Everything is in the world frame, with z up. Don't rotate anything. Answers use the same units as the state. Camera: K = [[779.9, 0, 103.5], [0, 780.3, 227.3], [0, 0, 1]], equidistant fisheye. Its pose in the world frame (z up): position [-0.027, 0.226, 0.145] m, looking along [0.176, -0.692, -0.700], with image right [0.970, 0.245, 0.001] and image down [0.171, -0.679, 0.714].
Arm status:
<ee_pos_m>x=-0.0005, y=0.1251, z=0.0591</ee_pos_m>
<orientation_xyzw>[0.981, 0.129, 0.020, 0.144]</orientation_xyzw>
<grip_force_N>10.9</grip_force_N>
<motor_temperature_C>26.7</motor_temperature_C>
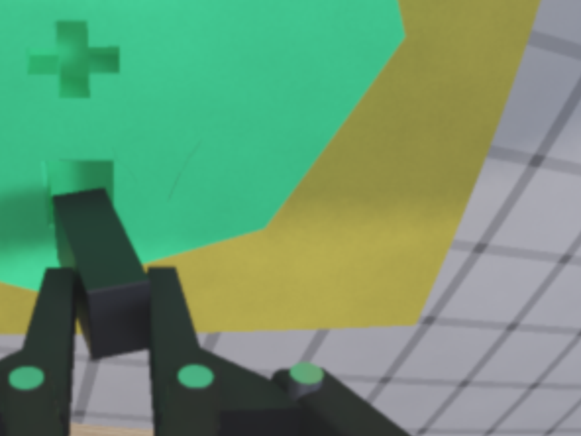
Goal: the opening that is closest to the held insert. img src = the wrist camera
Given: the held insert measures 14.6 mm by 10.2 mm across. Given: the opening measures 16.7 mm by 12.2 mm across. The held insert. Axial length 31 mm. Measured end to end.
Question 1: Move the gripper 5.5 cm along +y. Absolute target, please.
x=-0.0005, y=0.1801, z=0.0591
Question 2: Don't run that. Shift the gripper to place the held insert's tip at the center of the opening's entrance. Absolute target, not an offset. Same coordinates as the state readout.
x=-0.0014, y=0.1277, z=0.0543
